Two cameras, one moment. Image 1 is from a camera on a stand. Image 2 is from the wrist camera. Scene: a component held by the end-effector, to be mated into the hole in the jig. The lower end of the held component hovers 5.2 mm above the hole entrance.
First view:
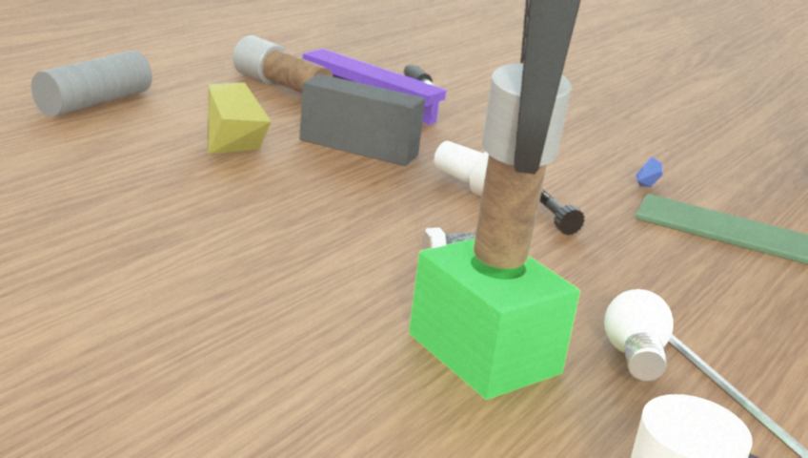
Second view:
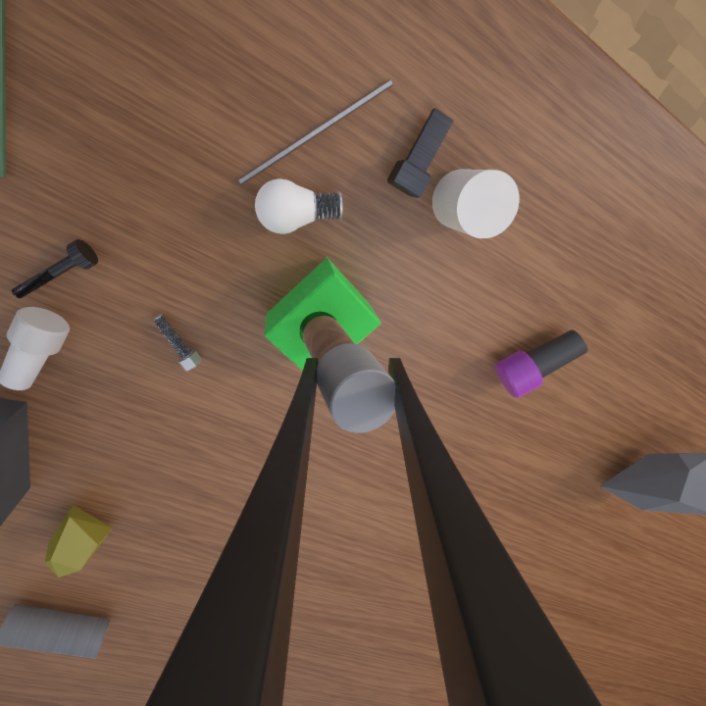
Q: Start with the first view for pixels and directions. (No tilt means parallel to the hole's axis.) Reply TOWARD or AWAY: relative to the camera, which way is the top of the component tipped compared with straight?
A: TOWARD

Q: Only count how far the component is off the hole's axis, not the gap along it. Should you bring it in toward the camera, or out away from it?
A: Out away from it

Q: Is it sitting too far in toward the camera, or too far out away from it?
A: Too far in toward the camera
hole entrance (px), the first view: [498, 265]
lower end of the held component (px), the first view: [500, 252]
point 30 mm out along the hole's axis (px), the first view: [513, 177]
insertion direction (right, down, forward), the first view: [-0.11, 0.89, 0.44]
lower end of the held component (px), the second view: [322, 335]
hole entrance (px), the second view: [319, 330]
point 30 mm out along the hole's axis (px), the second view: [326, 359]
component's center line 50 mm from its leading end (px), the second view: [357, 390]
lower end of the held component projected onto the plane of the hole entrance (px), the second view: [321, 330]
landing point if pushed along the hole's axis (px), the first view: [498, 266]
